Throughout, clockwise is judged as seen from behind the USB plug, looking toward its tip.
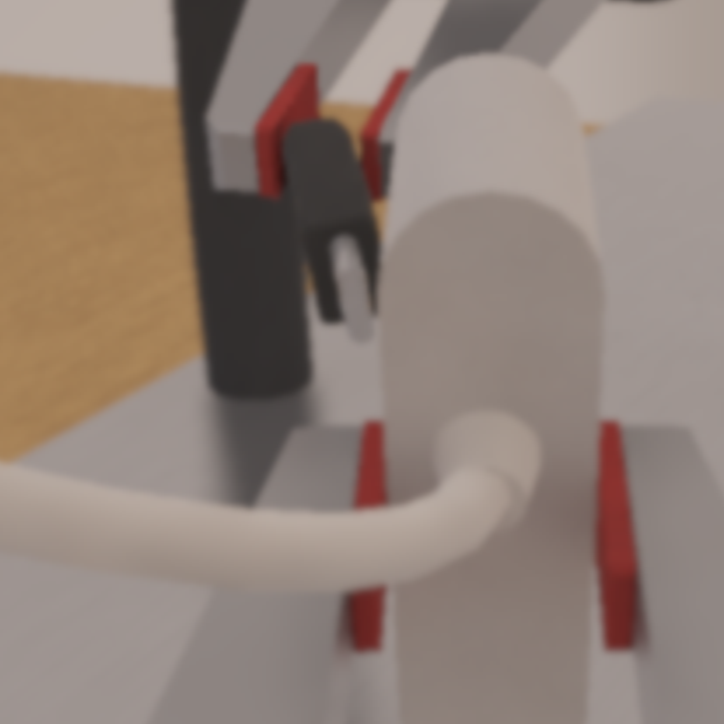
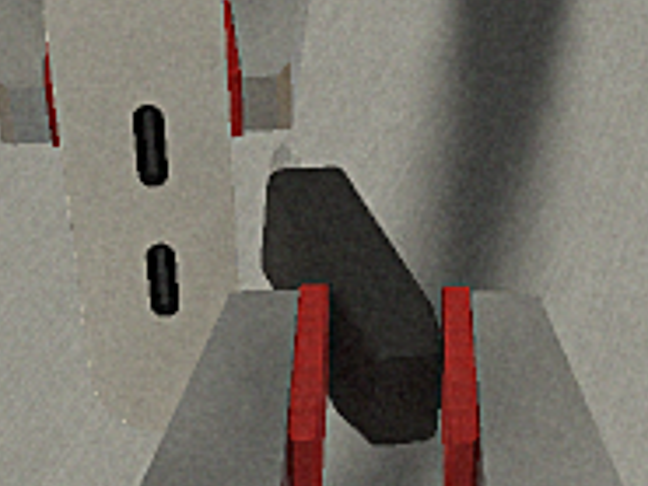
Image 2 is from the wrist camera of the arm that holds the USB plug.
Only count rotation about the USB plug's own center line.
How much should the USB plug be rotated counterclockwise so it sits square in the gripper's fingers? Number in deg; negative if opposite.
7
